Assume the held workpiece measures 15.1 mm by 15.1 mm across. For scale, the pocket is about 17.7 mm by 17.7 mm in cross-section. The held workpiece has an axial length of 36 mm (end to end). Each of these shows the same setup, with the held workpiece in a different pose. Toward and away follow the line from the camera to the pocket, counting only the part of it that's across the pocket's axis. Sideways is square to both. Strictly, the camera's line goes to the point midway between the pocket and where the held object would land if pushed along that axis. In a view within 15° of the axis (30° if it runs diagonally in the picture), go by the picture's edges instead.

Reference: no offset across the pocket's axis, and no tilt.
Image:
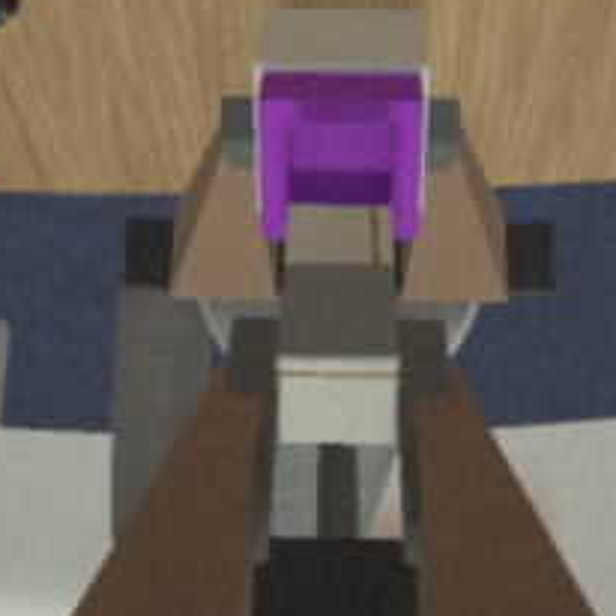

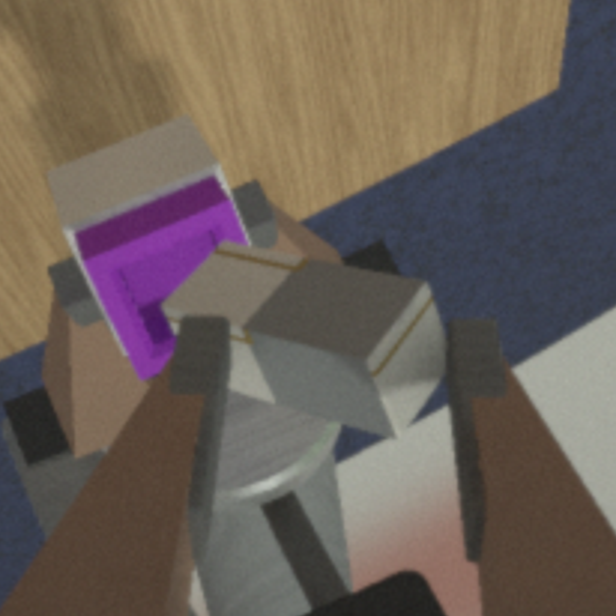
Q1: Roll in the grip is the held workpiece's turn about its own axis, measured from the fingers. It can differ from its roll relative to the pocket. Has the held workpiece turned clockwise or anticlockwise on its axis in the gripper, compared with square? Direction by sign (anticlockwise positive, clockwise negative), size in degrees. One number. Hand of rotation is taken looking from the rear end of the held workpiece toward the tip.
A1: 29

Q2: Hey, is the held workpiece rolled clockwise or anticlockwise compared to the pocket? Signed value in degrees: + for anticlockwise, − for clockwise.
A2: 2

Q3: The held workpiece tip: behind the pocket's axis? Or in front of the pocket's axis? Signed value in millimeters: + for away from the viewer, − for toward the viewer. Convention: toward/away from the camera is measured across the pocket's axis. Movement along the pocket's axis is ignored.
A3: -13.7

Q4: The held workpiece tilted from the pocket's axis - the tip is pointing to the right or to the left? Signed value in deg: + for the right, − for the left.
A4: -34

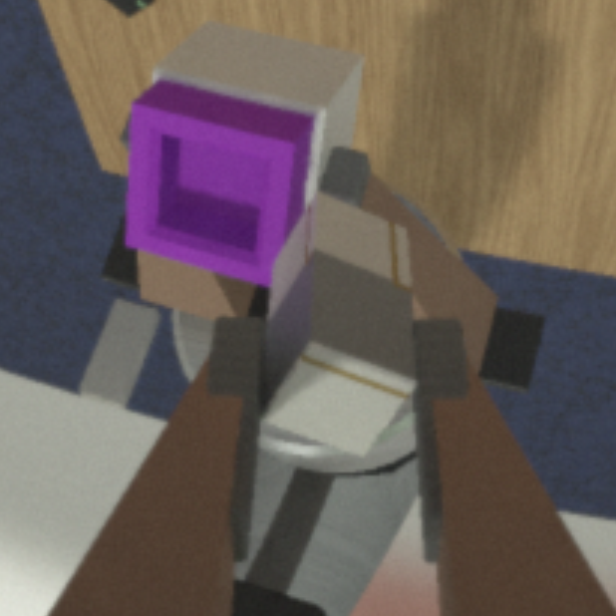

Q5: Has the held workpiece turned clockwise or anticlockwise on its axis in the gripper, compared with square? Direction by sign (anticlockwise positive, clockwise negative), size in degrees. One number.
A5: -26

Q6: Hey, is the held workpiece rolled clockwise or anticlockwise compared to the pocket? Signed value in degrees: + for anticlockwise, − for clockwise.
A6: -20

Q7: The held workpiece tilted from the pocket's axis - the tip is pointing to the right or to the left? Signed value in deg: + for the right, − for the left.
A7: -15

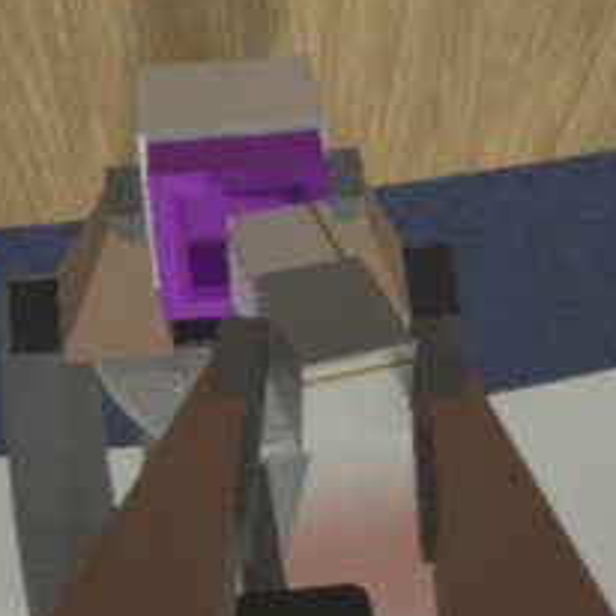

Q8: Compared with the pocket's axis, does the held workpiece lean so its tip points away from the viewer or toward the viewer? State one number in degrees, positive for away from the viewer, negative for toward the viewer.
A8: -1

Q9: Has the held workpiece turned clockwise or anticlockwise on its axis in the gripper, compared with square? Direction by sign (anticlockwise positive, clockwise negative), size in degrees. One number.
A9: 0

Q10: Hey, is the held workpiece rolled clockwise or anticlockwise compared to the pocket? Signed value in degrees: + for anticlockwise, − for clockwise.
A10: -2

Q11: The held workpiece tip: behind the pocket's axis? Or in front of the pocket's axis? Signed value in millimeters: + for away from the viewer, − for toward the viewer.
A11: -2.1

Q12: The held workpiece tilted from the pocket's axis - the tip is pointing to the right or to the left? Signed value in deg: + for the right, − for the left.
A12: -11

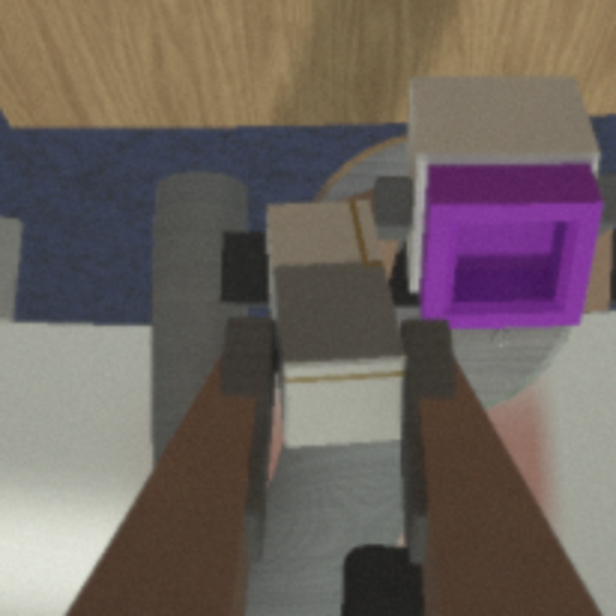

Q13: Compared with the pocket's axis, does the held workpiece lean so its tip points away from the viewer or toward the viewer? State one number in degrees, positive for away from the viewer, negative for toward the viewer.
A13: 4

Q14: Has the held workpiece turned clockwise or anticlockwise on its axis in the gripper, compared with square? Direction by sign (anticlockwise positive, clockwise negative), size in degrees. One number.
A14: 0

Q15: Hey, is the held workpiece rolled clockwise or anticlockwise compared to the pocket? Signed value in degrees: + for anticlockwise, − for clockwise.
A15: -1

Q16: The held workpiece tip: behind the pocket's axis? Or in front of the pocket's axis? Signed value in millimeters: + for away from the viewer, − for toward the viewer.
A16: -15.2

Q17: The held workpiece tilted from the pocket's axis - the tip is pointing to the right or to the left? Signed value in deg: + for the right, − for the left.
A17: -7

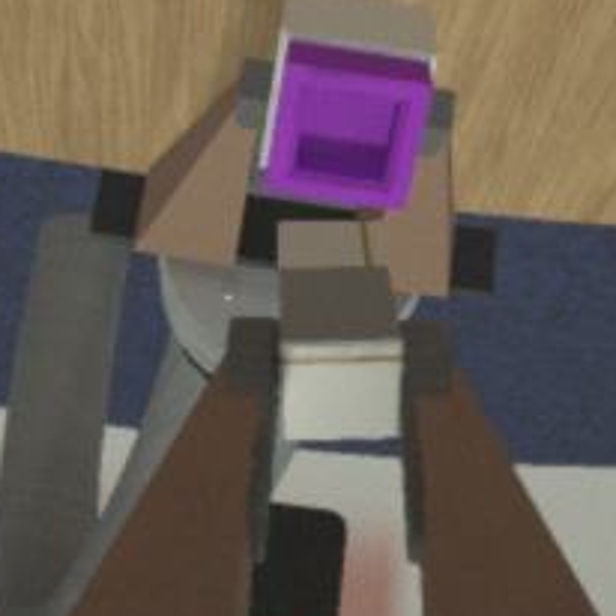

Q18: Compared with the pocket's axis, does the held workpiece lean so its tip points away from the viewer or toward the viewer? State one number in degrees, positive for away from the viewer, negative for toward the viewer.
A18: 7

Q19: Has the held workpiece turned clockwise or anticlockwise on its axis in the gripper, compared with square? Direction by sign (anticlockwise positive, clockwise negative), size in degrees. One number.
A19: 0

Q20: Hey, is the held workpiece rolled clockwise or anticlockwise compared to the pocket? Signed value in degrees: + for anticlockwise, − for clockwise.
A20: 10

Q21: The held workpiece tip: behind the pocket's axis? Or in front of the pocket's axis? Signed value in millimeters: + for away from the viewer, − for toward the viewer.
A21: -0.5

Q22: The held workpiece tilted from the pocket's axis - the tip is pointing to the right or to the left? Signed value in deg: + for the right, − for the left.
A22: -3

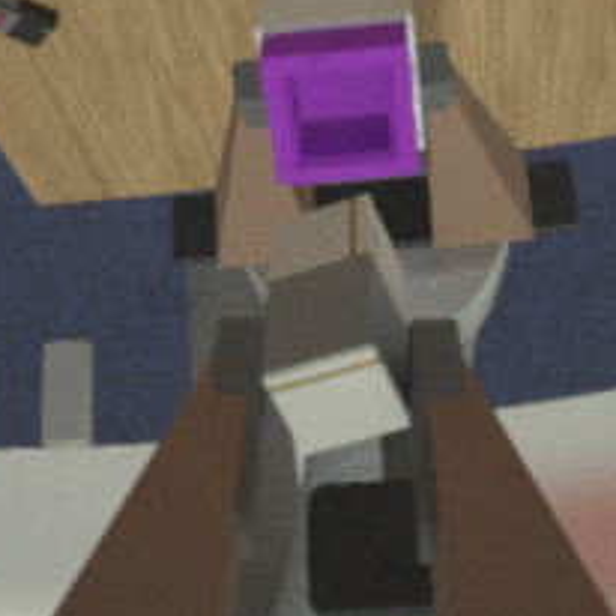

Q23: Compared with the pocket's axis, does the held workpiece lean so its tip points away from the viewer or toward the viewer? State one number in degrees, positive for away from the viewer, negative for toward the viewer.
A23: 1

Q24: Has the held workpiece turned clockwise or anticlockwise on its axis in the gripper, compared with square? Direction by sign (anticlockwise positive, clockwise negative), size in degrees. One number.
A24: 22

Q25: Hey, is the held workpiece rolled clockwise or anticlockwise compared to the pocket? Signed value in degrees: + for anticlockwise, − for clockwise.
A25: 16

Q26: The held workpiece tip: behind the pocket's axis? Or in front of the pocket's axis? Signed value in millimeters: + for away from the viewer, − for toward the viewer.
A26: -1.0

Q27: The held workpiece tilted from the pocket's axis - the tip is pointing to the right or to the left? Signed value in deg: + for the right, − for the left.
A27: 0

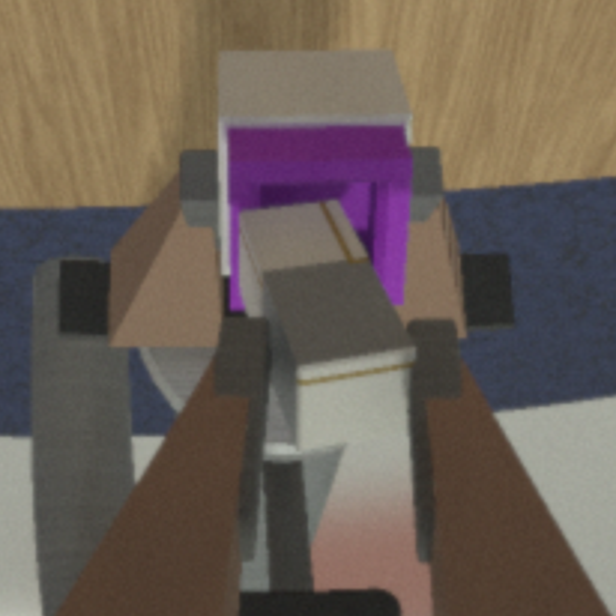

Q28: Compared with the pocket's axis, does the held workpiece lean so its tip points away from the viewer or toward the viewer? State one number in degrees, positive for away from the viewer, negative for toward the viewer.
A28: -2

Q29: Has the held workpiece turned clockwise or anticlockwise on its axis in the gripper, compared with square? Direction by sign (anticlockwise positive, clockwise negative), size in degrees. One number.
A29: -1

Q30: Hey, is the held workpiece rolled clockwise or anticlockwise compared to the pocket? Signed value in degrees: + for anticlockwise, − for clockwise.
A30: 0

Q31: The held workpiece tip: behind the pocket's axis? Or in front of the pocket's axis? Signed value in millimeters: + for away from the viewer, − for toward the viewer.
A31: -0.6

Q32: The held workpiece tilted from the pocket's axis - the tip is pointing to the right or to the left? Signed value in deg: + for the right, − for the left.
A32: -11
